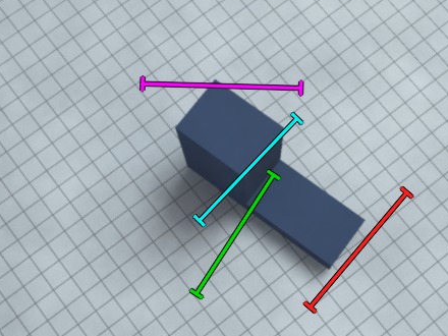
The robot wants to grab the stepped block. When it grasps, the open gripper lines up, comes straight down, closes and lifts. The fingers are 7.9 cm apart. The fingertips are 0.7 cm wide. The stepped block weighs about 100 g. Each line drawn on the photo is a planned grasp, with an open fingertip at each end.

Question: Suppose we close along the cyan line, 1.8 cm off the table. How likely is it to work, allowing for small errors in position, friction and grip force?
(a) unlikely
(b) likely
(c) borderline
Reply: b
